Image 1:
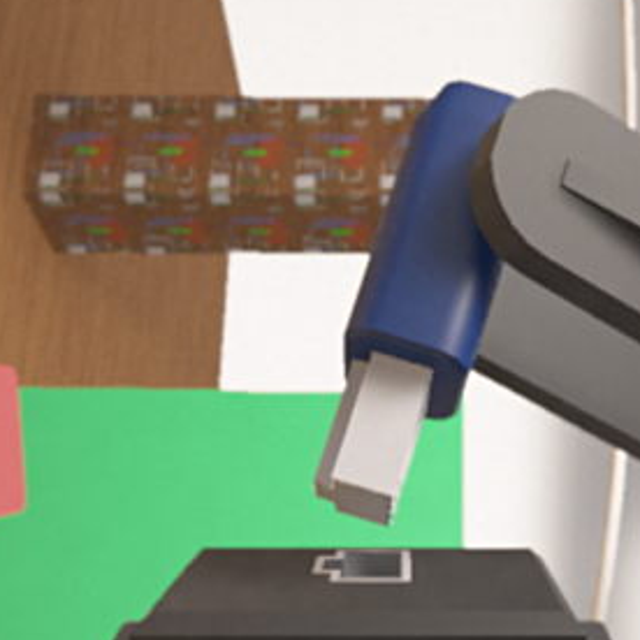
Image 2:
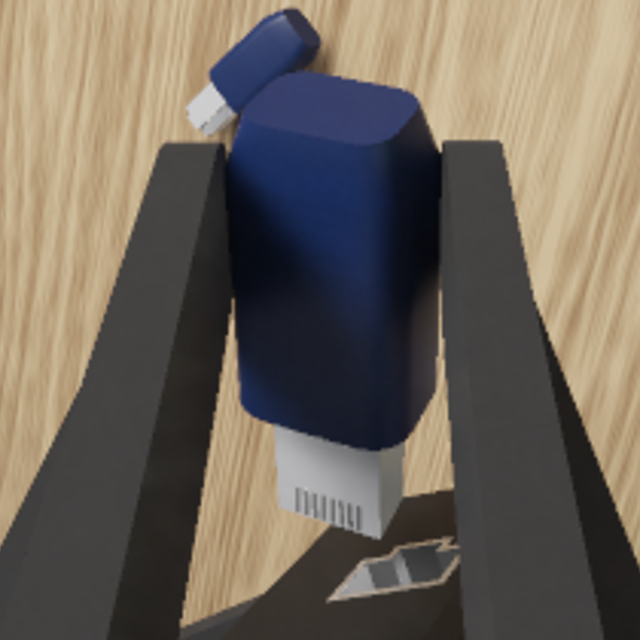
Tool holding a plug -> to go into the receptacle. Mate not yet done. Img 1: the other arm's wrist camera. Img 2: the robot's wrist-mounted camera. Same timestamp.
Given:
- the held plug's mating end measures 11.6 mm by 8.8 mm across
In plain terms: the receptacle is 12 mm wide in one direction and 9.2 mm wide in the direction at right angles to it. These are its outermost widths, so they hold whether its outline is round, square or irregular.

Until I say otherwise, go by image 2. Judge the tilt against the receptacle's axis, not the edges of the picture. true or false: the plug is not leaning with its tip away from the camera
false
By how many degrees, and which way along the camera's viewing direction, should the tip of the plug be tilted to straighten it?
30° toward the camera
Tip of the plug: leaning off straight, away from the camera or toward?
Away
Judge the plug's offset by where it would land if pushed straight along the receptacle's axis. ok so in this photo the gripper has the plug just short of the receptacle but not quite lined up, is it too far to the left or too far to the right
too far to the left
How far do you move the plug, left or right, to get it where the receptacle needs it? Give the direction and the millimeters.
3.4 mm right
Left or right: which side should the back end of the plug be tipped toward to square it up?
Left
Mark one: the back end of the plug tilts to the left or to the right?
right
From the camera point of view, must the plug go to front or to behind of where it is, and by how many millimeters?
To front, 3.3 mm
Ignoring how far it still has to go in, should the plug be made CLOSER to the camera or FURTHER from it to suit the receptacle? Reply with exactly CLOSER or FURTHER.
CLOSER
